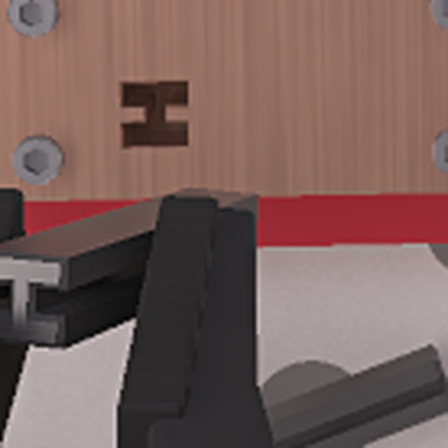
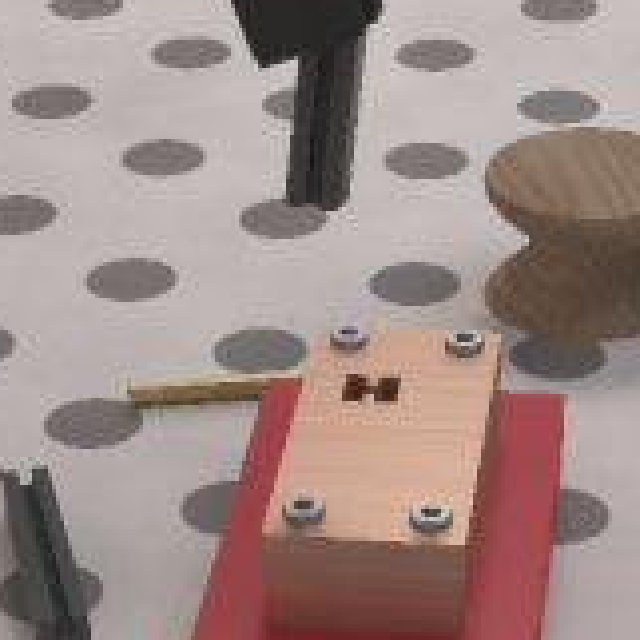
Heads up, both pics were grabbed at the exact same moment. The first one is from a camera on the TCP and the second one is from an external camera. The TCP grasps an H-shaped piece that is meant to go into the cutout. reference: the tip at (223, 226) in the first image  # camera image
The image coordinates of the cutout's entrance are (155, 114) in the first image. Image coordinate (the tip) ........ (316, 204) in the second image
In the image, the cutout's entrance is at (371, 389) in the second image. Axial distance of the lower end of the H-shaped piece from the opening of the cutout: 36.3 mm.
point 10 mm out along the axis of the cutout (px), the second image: (371, 331)
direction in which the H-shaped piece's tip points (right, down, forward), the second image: [-0.10, 0.91, 0.40]
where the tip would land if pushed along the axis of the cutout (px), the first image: (245, 164)
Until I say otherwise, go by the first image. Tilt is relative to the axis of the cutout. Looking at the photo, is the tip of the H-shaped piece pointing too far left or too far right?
It's pointing too far right.
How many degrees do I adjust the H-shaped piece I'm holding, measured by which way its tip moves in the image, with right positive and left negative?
-17.1°
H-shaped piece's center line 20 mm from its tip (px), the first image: (149, 253)
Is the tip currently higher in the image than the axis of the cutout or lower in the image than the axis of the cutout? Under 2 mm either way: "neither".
lower
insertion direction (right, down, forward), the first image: [-0.09, -0.10, 0.99]
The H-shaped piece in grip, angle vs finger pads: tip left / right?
right
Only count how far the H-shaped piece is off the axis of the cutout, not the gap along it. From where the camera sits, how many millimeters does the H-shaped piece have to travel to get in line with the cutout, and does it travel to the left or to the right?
11 mm, to the left
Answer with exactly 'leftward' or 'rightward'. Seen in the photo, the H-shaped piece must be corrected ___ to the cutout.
leftward
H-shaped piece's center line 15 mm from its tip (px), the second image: (327, 99)
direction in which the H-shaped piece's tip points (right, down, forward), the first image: [0.21, -0.02, 0.98]
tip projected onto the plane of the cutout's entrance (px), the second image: (319, 423)
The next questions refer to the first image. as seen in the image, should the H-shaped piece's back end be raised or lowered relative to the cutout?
it should be lowered.
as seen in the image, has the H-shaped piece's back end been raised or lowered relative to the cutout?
it's been raised.
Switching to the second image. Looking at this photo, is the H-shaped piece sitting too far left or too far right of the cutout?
It's sitting too far left.
